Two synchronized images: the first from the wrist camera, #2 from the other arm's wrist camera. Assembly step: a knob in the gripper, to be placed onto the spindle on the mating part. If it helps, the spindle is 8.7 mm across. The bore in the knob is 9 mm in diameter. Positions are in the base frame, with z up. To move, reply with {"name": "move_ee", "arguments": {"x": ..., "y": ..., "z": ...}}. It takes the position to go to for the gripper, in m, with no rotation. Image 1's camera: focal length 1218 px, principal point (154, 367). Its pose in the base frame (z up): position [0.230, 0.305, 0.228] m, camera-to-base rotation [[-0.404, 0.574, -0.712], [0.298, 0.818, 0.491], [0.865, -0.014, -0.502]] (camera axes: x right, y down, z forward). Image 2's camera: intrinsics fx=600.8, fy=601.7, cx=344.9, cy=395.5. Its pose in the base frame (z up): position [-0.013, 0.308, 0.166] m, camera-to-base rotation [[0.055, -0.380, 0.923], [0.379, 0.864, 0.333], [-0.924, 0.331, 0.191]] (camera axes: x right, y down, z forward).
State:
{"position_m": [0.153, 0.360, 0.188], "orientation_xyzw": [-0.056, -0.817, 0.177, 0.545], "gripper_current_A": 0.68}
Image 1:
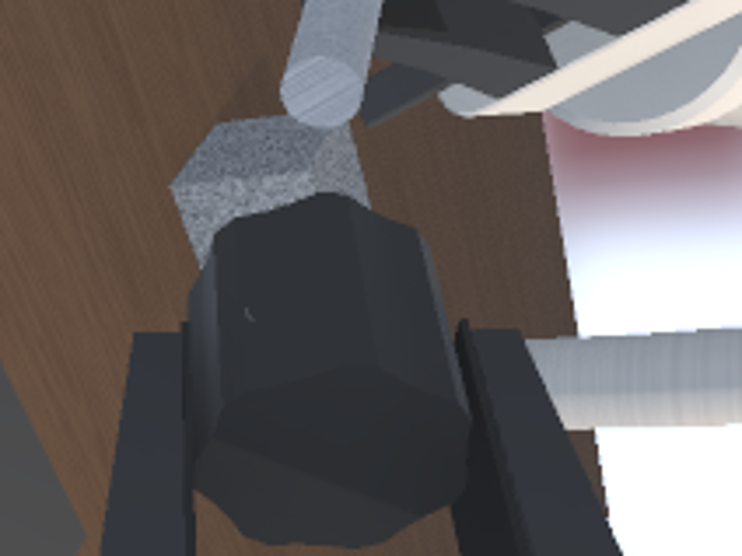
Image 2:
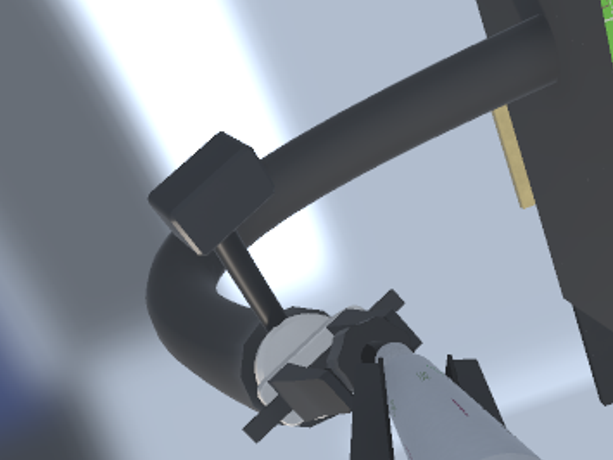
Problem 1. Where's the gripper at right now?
[0.153, 0.360, 0.188]
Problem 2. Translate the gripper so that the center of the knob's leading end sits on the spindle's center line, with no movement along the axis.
{"name": "move_ee", "arguments": {"x": 0.154, "y": 0.358, "z": 0.185}}
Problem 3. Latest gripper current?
0.68 A
